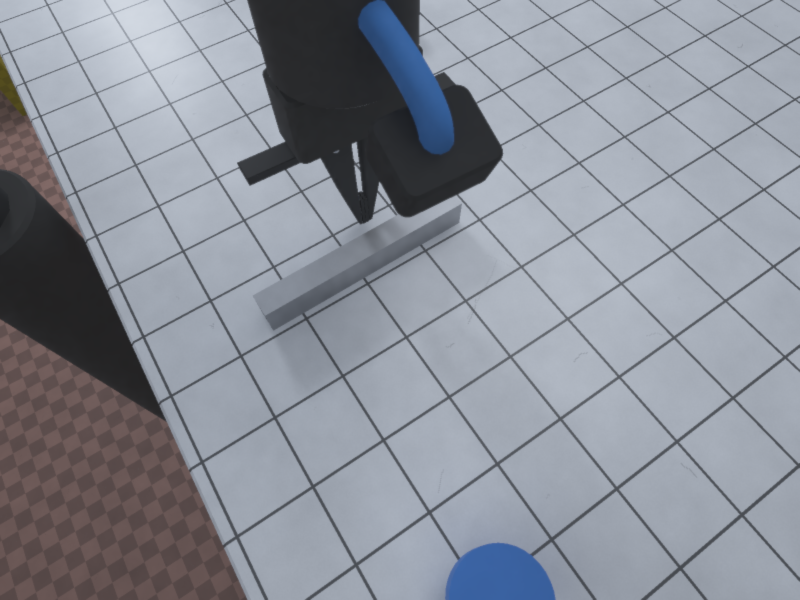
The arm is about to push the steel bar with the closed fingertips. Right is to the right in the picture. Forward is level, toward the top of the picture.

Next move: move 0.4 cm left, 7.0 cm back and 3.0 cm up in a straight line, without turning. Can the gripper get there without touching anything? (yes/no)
no
